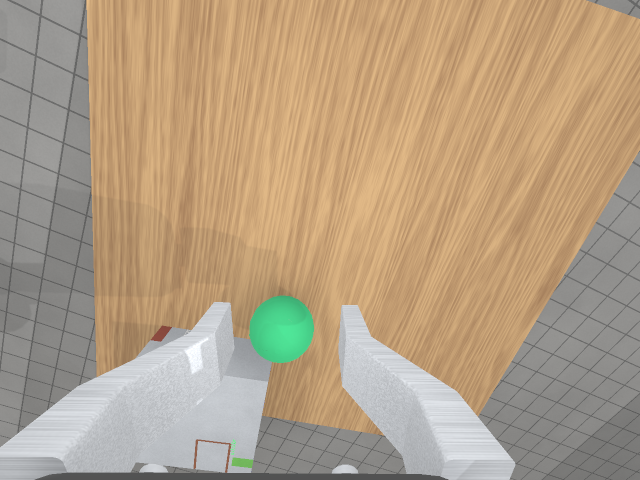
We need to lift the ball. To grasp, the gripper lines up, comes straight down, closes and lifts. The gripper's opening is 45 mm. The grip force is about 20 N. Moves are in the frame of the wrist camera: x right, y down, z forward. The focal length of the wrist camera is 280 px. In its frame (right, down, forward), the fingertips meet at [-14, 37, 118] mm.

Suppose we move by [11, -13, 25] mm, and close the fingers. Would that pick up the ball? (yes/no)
no

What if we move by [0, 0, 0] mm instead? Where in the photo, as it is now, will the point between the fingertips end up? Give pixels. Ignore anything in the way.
[286, 328]

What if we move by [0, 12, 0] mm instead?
[286, 356]

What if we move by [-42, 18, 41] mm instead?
[221, 337]

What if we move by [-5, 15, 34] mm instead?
[285, 336]

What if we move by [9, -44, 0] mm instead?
[308, 223]

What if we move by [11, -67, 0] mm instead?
[313, 168]
